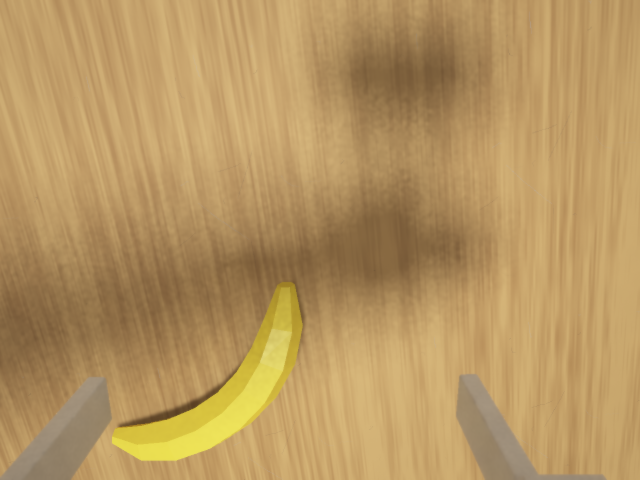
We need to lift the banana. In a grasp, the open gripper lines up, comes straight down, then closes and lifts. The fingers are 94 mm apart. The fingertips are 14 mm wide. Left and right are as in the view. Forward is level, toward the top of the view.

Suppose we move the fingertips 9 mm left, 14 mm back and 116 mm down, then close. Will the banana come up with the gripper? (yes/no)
yes
